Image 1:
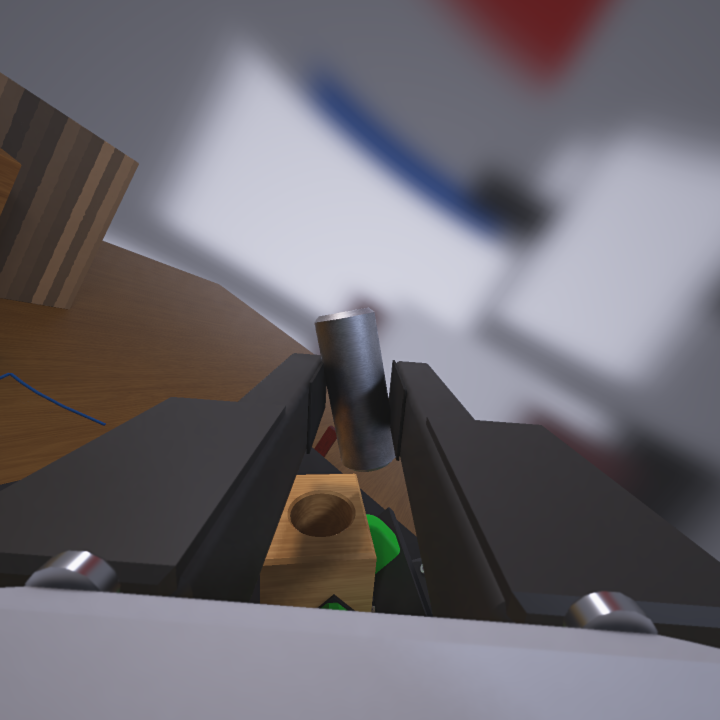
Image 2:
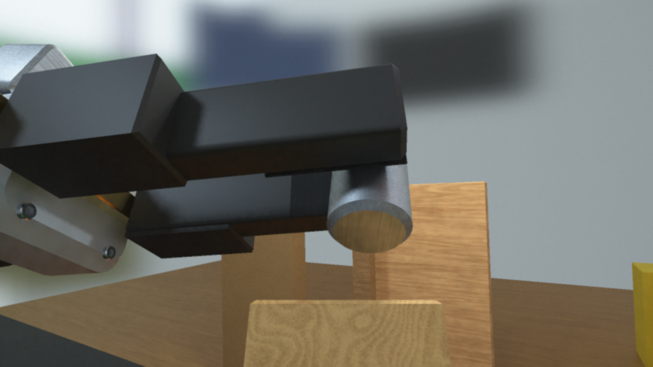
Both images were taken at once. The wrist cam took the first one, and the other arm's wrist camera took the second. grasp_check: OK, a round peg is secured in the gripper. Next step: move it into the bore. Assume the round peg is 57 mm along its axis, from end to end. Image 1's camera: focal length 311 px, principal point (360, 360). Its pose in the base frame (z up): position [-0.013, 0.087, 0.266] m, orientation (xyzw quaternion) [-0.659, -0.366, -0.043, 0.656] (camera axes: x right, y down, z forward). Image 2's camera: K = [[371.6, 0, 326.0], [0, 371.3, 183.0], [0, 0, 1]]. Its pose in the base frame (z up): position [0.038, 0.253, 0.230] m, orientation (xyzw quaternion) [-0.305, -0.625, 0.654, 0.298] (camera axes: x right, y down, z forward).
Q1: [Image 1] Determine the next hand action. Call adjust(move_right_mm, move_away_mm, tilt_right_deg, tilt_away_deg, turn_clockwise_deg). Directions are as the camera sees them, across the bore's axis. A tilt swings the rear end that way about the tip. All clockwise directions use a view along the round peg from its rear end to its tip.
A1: adjust(-16.5, -10.6, 14, -3, 0)
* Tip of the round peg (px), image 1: (369, 459)
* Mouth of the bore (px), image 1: (321, 511)
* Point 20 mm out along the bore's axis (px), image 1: (324, 461)
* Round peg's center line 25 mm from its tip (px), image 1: (358, 397)
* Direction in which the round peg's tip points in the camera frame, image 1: [0.17, 0.97, 0.16]
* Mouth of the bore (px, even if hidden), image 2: (336, 312)
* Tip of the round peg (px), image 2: (369, 233)
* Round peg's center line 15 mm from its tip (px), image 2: (369, 189)
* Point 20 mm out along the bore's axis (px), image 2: (335, 243)
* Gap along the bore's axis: 15.8 mm
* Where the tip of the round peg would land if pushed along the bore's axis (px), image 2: (373, 297)
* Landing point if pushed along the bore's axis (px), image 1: (366, 495)
